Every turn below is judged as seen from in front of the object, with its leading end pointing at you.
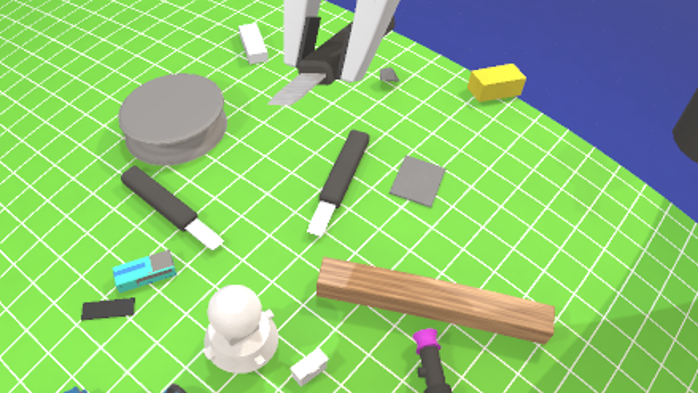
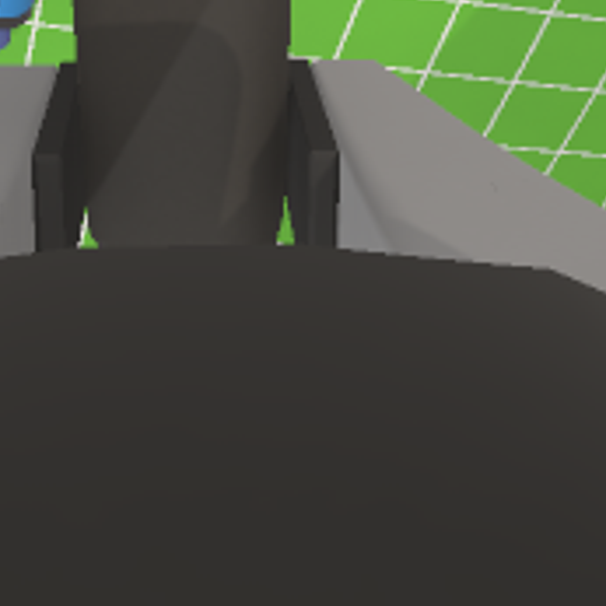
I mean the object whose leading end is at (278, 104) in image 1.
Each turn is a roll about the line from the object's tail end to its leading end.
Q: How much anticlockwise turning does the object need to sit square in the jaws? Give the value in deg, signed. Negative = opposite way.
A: -14
